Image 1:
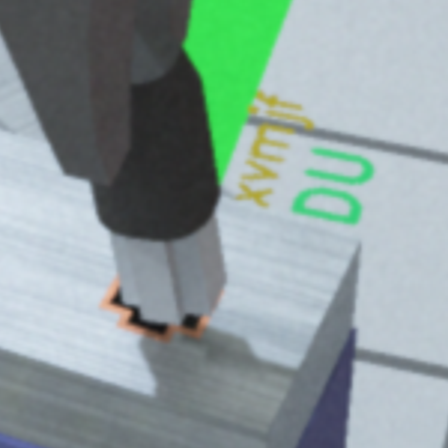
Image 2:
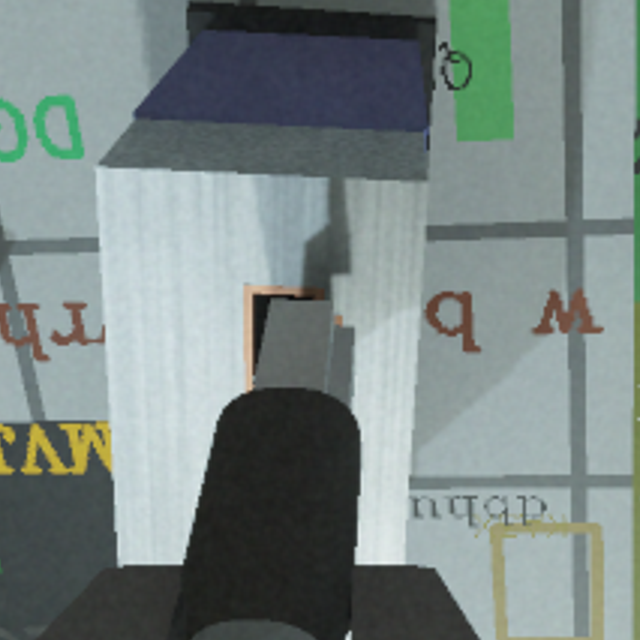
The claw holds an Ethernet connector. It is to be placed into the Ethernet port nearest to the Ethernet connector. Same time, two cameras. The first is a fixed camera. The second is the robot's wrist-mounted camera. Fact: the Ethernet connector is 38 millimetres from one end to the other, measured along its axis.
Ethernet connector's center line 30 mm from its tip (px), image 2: x=270, y=575
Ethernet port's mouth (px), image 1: x=161, y=298

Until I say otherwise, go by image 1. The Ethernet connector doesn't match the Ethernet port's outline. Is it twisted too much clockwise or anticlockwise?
anticlockwise

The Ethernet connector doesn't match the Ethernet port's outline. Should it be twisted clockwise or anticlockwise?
clockwise
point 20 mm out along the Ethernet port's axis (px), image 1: x=162, y=189

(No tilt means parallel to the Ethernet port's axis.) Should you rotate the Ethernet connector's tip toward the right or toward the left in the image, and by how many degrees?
Toward the left, 8°
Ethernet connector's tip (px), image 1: x=176, y=293

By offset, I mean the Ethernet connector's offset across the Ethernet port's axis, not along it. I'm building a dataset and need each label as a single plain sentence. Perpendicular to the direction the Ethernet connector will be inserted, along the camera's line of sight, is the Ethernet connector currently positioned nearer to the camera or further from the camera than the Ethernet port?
It is positioned nearer to the camera.

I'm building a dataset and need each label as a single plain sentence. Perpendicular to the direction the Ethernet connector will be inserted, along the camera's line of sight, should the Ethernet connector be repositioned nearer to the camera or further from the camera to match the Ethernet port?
It should be repositioned further from the camera.
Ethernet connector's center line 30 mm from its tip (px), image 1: x=141, y=109
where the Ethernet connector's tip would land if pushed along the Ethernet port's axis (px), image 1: x=175, y=321
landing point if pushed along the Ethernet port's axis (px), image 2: x=308, y=318
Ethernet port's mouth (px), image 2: x=283, y=341
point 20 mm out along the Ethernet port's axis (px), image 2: x=261, y=447
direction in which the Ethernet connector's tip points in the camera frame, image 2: [0.02, -0.49, 0.87]
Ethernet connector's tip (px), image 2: x=304, y=341

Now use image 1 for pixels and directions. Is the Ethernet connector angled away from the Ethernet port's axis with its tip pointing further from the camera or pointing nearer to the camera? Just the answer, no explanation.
nearer

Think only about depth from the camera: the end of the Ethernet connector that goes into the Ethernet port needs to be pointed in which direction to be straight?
Away from the camera
